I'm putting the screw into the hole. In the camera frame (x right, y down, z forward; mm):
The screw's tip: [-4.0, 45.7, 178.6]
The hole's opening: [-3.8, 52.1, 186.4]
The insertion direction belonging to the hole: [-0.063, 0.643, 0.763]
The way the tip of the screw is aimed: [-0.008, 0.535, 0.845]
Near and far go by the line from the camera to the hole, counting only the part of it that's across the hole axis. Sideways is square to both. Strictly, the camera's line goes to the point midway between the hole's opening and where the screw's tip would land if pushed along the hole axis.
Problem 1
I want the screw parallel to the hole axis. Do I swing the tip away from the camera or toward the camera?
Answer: toward

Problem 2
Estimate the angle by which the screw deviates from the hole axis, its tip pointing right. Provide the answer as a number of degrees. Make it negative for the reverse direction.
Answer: 2

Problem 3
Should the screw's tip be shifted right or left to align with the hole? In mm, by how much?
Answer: right, 0.8 mm

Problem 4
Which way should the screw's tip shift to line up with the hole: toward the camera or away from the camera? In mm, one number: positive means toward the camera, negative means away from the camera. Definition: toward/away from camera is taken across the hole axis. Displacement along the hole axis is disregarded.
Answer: -0.1
